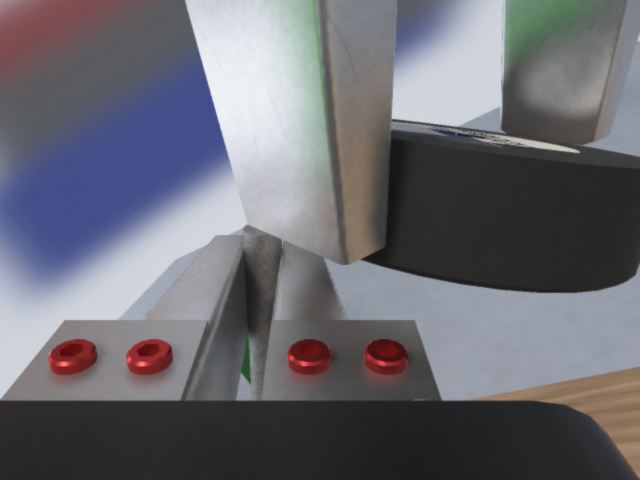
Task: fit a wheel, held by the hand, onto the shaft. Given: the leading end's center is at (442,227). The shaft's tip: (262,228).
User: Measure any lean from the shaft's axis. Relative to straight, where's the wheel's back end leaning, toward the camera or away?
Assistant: It's leaning away from the camera.
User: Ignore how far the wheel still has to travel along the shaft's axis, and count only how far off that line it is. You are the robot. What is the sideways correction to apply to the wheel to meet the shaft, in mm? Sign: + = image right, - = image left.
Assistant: -29.3 mm
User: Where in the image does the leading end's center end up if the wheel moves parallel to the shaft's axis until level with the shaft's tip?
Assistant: (440,250)
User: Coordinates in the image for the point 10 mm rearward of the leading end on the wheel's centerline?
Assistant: (455,162)
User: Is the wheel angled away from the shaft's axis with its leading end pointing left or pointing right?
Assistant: left
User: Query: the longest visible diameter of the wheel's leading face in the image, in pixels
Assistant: 365 px
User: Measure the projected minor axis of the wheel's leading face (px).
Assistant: 83 px
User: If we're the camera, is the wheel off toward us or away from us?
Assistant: toward us
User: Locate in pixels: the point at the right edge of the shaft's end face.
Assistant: (281,228)
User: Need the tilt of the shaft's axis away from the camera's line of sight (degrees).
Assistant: 70°
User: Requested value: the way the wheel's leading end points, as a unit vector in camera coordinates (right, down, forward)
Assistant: [-0.12, 0.95, 0.28]
